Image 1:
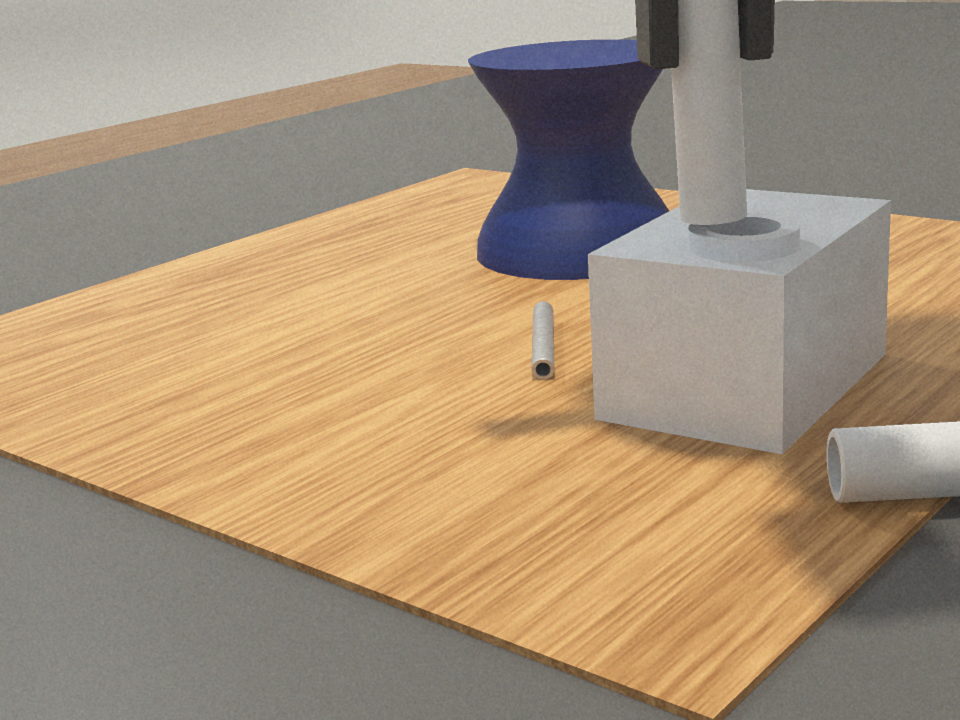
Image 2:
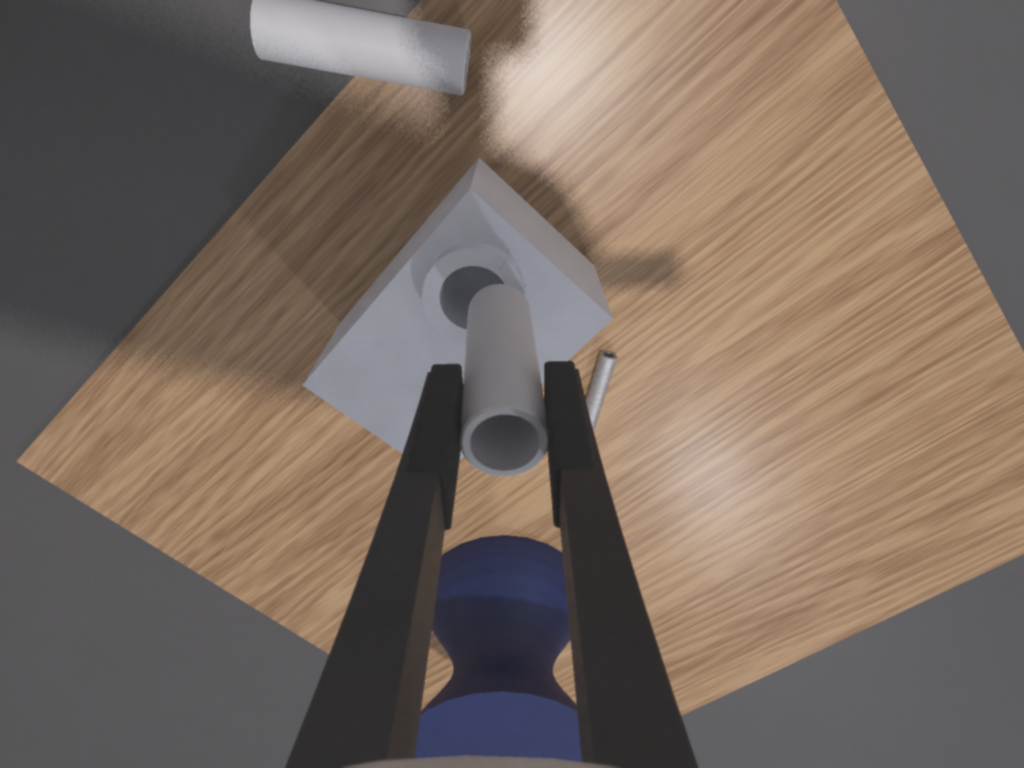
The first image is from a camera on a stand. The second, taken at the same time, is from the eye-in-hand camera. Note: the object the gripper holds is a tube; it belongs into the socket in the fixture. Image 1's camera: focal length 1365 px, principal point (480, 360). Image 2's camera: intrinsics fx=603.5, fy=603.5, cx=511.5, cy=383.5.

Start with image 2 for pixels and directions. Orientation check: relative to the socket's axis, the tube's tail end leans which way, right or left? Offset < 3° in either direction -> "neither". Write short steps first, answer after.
Tip at (499, 313)
50 mm back along its center line: (503, 413)
If it were straight, that would be at (494, 407)
The difference has a component of 9.4 px right
At about 4.74 px/mm, that's 9.4 / 4.74 = 2.0 mm
Its tail end leans asin(2.0 / 50) = 2° that way, so its tip points left
Answer: neither
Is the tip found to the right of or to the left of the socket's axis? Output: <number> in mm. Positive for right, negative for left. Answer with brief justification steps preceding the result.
Tip at (499, 313), socket at (474, 299)
Gap along the axis ≈ 2.6 mm
Pushed straight in, it lands at (499, 310)
Its miss has a component of 26.5 px right
Scale that way ≈ 3.52 px/mm
Offset = 26.5 / 3.52 = 7.5 mm
Answer: 7.5
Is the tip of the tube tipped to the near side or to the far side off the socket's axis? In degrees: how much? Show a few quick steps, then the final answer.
Tip at (499, 313)
50 mm back along its center line: (503, 413)
If it were straight, that would be at (494, 407)
The difference has a component of 4.6 px to the far side
At about 4.02 px/mm, that's 4.6 / 4.02 = 1.1 mm
Its tail end leans asin(1.1 / 50) = 1° that way, so its tip points to the near side
Answer: 1° to the near side
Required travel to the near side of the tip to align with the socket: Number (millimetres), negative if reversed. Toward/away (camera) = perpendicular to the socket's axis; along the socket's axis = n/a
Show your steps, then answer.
Image 2: tip at (499, 313), socket at (474, 299)
Image 1: tip at (713, 216), socket at (743, 226)
Let g be the gap along the axis, d the offset away from image 2's camera, and s the offset to the right in image 2
s ≈ 7.5 mm
In image 2 it looks 2.9 mm out along the axis: 0.38 g + 0.92 d - 0.05 s = 2.9
In image 1 it looks 2.7 mm out along the axis: 0.97 g + 0.25 d - 0.06 s = 2.7
Solving: g = 2.6 mm, d = 2.5 mm
Answer: 2.5
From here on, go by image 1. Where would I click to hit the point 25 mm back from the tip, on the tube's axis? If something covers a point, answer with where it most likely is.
(708, 123)
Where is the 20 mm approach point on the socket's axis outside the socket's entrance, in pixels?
(743, 151)
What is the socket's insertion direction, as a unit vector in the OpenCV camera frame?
[0.07, 0.94, 0.34]
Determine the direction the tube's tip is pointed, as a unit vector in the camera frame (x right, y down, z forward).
[0.11, 0.94, 0.32]
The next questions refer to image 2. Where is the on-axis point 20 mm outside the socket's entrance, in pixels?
(469, 328)
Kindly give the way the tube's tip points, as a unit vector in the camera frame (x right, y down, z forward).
[-0.04, -0.52, 0.85]
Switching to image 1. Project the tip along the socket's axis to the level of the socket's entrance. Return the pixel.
(713, 225)
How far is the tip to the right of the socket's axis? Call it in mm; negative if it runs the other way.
-7.9
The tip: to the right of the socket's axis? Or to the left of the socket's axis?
Left
